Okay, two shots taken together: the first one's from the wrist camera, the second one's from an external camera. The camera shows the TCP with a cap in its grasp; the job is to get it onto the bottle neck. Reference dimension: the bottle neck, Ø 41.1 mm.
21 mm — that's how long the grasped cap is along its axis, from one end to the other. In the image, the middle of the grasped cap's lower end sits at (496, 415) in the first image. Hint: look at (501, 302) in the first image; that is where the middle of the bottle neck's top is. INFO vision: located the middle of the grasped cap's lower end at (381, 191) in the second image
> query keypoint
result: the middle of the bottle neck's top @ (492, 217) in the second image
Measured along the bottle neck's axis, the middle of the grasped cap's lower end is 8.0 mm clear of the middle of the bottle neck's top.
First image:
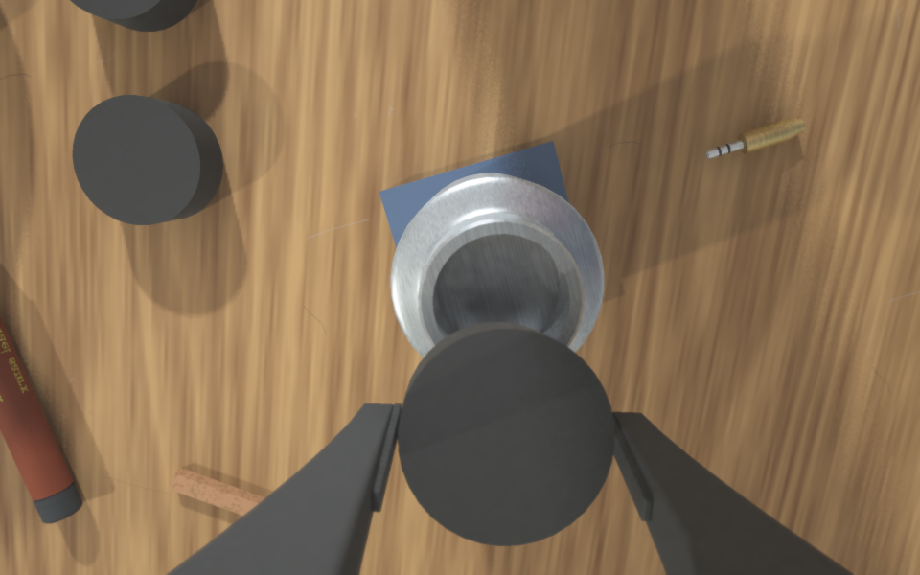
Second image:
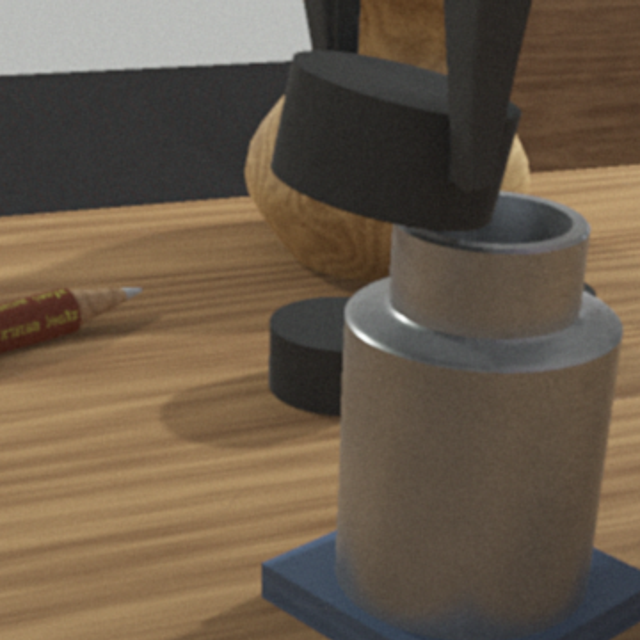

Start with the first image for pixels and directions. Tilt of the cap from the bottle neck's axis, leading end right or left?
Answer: Left
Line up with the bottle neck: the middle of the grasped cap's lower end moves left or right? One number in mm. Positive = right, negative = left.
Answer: 5.4
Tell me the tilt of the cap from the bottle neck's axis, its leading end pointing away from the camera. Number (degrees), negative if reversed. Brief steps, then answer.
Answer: If it were straight, the cap would be seen about 23° from end-on
It's seen about 13° from end-on
Its tail end leans 23 - 13 = 10° toward the camera, so its leading end points away from the camera
Answer: 10
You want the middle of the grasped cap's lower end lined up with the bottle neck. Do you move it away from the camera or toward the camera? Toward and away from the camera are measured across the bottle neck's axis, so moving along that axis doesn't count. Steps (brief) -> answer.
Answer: The first image: leading end at (496, 415), bottle neck at (501, 302)
The second image: leading end at (381, 191), bottle neck at (492, 217)
Let g be the gap along the axis, d the offset away from the first image's camera, and s the offset to the right in the first image
s ≈ -5.4 mm
In the first image it looks 26.3 mm out along the axis: 0.22 g + 0.97 d + 0.08 s = 26.3
In the second image it looks 3.6 mm out along the axis: 0.96 g - 0.2 d - 0.21 s = 3.6
Solving: g = 7.9 mm, d = 25.8 mm
Answer: Toward
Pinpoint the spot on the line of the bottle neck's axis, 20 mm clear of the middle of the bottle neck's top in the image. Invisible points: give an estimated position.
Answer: (506, 322)
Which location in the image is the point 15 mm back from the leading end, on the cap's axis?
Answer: (503, 430)
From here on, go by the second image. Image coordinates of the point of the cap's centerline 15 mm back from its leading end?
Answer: (399, 116)
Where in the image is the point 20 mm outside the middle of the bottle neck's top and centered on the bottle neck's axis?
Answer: (500, 120)
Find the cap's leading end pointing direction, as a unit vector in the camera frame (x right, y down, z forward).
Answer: [-0.22, 0.87, 0.45]
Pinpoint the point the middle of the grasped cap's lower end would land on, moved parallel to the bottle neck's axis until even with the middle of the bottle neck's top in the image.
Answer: (379, 231)
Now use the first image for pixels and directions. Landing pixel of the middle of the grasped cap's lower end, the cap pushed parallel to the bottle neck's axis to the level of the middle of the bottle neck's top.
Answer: (495, 403)
